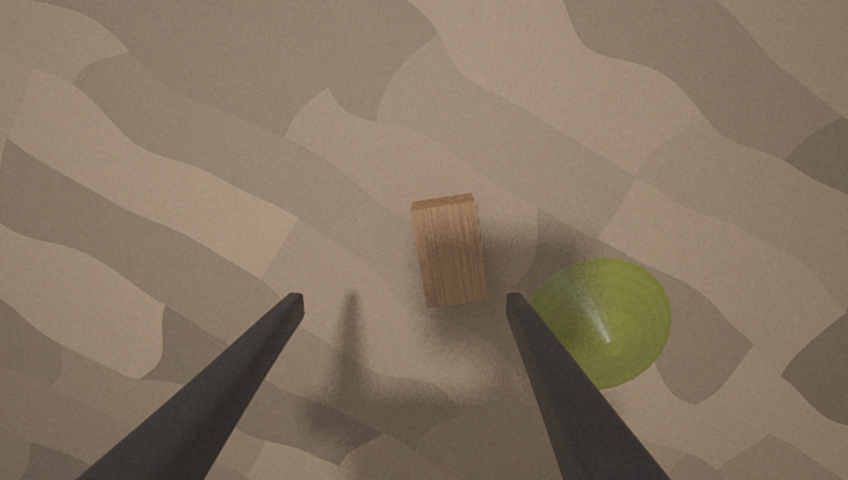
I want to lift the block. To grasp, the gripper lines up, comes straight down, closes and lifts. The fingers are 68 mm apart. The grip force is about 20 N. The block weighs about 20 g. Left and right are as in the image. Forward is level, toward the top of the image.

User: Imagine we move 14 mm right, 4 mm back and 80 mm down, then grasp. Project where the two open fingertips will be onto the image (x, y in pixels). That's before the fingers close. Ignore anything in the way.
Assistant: [375, 245] and [509, 245]

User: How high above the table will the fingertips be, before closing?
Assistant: 8 mm

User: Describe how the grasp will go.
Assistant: It's held firmly, and lifts cleanly.

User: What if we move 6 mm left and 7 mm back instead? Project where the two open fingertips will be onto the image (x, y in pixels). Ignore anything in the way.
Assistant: [289, 322] and [488, 322]

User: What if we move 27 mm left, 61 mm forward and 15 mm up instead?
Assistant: [169, 116] and [423, 113]

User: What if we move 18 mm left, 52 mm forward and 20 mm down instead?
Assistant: [258, 142] and [453, 140]

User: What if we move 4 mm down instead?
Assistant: [307, 299] and [504, 299]
